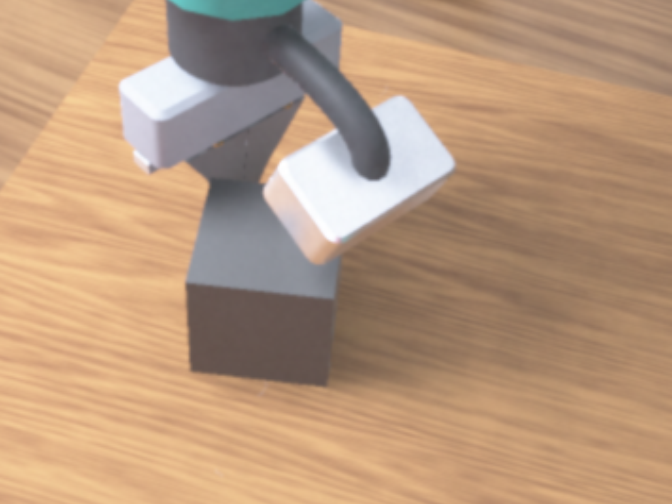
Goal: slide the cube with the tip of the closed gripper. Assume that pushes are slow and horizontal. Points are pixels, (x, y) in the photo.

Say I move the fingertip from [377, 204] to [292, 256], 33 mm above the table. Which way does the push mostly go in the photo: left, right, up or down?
left

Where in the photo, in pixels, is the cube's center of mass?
[268, 282]

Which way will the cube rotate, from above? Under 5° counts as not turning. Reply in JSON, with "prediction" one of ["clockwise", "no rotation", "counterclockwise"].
{"prediction": "no rotation"}
